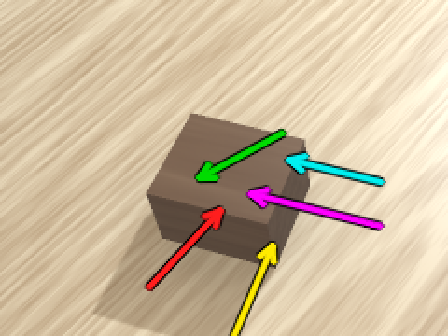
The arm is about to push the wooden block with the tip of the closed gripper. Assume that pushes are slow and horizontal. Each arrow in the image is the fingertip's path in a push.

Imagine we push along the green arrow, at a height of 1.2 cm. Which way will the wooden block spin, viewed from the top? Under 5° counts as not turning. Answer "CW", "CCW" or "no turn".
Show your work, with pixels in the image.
The push goes from [282, 133] to [199, 178].
In the image, it goes mostly left.
The center of mass is at [232, 189]. Projected to the push's height, it's at [234, 195].
The push's line passes above the center of mass.
Pushing left, above the center of mass, turns it counterclockwise.
Answer: CCW
